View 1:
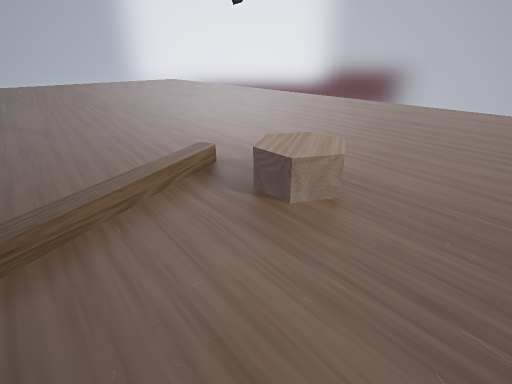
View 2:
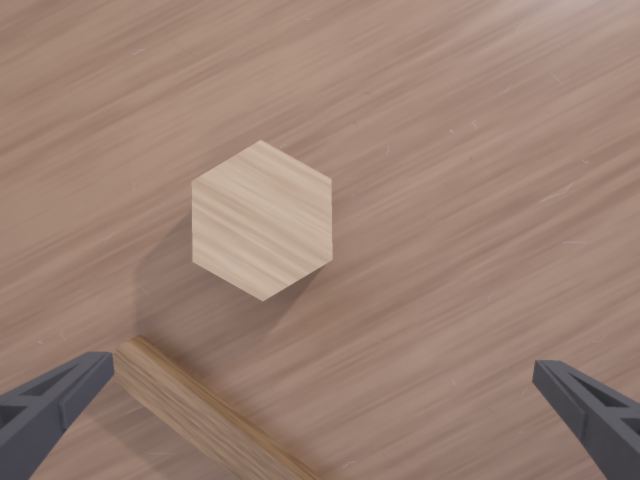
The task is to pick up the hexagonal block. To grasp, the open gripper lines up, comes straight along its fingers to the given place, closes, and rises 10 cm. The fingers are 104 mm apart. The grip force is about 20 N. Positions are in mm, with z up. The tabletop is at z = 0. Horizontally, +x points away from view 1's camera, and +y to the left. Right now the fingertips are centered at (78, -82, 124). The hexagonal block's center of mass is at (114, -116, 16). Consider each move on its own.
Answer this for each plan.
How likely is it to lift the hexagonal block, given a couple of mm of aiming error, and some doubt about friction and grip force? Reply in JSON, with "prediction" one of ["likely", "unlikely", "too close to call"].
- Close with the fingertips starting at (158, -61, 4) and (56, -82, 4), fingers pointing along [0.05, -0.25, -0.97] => {"prediction": "unlikely"}
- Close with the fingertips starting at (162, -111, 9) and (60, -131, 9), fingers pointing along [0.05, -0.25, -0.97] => {"prediction": "likely"}
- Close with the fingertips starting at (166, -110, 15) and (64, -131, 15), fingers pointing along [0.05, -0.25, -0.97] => {"prediction": "likely"}
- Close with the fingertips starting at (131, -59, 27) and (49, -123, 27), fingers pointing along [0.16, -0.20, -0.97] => {"prediction": "unlikely"}
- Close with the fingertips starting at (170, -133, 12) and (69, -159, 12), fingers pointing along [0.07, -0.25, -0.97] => {"prediction": "too close to call"}
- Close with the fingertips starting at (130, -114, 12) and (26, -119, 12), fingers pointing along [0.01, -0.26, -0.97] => {"prediction": "unlikely"}
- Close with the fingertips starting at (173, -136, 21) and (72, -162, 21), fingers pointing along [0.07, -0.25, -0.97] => {"prediction": "unlikely"}
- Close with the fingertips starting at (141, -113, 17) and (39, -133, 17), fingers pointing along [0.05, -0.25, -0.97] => {"prediction": "unlikely"}
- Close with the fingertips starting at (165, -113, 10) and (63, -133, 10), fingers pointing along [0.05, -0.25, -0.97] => {"prediction": "likely"}
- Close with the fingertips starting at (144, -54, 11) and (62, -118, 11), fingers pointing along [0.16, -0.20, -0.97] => {"prediction": "unlikely"}
